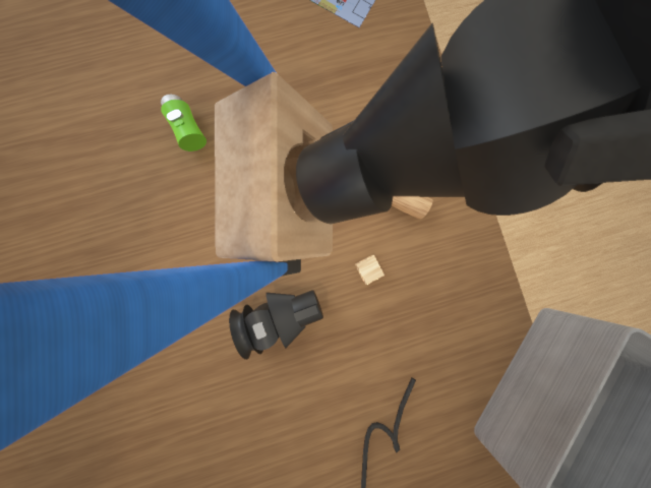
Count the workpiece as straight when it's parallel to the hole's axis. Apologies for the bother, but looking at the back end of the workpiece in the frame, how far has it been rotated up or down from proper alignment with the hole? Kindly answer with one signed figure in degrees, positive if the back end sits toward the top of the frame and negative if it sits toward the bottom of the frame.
+9°
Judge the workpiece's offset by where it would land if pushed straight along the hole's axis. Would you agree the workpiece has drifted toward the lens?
Yes
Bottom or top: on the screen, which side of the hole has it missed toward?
bottom
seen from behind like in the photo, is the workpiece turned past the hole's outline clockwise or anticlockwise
clockwise
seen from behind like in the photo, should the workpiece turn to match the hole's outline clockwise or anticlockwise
anticlockwise
